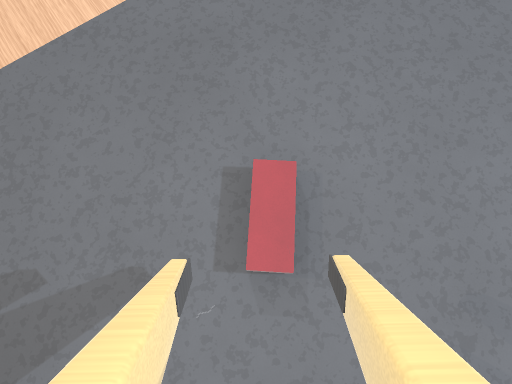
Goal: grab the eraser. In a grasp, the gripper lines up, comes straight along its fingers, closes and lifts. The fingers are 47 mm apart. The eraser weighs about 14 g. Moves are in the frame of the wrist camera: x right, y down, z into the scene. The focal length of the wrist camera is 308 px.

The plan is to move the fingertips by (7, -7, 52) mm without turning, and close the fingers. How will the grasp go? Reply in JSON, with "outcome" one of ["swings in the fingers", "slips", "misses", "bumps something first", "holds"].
{"outcome": "holds"}
